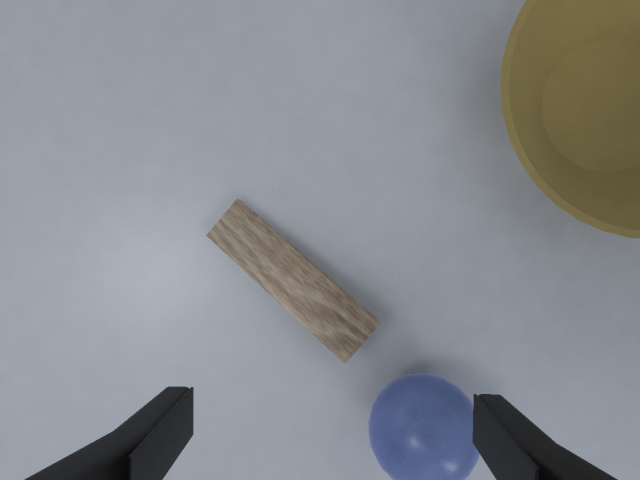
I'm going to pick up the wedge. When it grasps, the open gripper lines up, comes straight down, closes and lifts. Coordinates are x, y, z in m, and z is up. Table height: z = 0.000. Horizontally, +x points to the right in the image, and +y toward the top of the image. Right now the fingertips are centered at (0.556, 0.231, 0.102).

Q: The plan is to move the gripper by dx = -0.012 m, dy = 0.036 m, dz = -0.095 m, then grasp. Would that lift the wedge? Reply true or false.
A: false

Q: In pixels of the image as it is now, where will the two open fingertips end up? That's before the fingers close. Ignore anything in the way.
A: (226, 264) and (390, 266)

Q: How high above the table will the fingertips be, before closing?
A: 0.007 m

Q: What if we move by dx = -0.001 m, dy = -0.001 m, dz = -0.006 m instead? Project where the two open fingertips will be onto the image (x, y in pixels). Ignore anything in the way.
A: (195, 405) and (461, 412)

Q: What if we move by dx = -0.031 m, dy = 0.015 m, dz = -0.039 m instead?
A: (144, 329) and (359, 333)

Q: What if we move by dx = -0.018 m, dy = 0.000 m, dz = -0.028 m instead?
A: (167, 379) and (397, 384)
